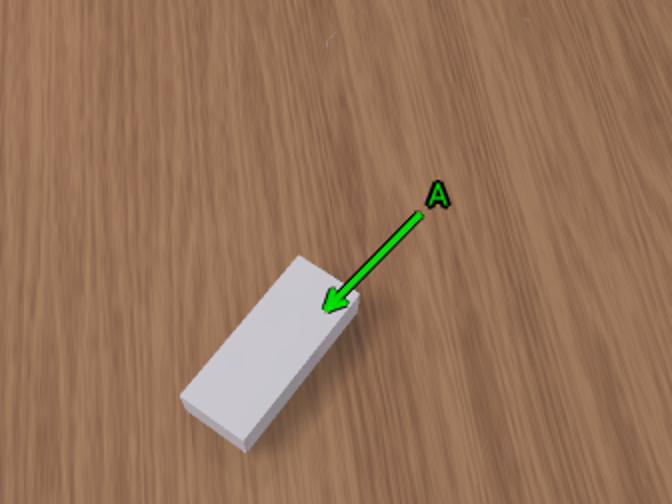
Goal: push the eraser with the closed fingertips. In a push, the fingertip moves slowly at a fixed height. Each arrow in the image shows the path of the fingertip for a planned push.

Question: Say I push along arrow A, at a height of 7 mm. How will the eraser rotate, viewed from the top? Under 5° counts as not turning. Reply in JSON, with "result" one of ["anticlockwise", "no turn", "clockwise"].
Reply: {"result": "no turn"}
